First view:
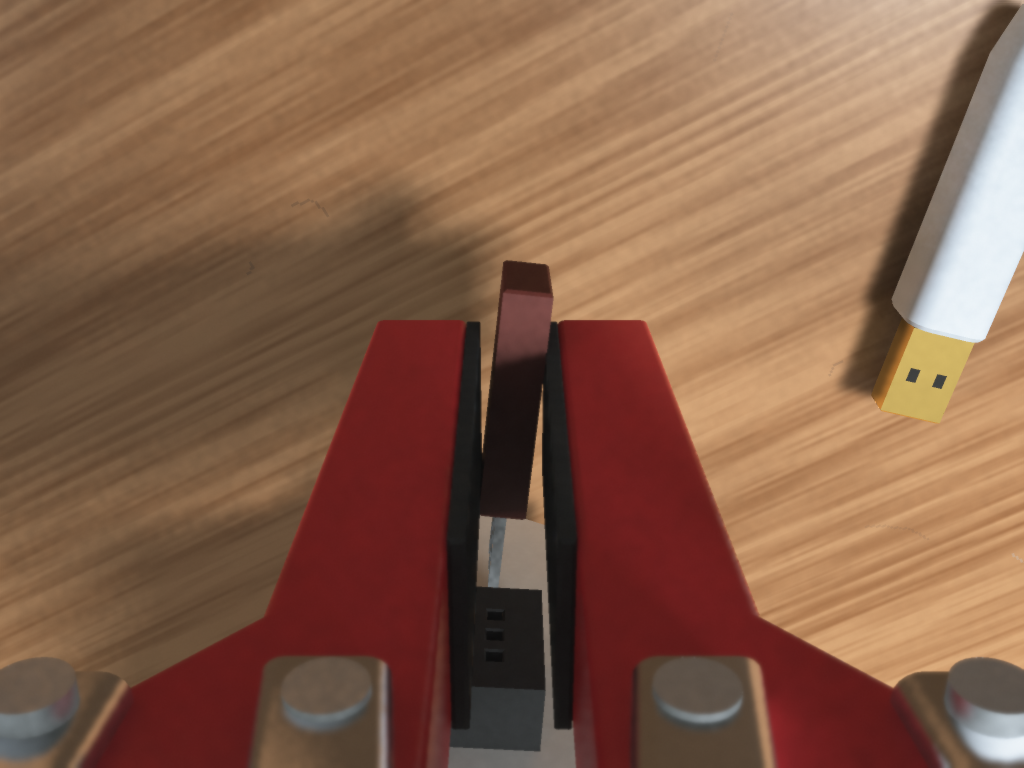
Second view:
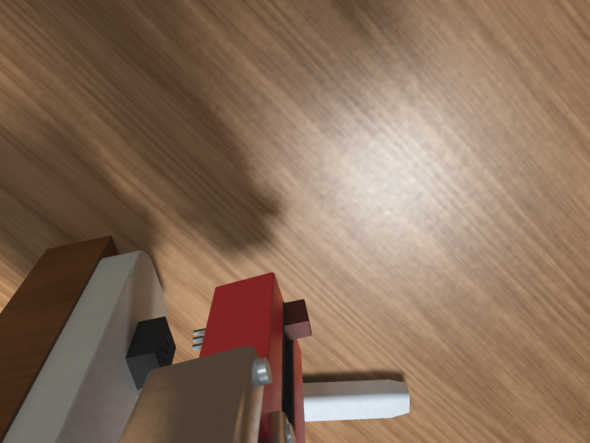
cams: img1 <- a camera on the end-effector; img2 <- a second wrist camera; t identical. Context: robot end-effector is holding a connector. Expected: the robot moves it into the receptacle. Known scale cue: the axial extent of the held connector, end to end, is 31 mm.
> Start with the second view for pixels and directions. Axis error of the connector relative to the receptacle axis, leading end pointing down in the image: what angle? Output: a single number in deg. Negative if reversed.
0
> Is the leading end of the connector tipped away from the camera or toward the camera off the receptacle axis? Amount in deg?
toward, 6°
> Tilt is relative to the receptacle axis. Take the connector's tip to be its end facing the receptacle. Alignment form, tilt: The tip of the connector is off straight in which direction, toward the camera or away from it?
The tip is off straight by 6° toward the camera.
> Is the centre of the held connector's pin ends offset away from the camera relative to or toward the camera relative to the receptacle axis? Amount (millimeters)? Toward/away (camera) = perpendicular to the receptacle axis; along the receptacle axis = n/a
away, 0.6 mm
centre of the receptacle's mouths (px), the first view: [494, 634]
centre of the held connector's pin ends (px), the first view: [493, 567]
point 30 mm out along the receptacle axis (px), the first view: [513, 369]
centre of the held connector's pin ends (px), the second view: [193, 340]
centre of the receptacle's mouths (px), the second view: [165, 349]
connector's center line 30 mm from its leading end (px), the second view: [305, 317]
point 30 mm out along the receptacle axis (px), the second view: [277, 327]
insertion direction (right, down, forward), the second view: [-0.98, 0.21, 0.07]
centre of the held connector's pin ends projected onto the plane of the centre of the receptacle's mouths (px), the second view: [165, 345]
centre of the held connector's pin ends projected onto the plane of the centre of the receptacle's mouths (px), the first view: [489, 628]
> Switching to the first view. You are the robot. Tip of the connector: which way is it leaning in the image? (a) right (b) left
b
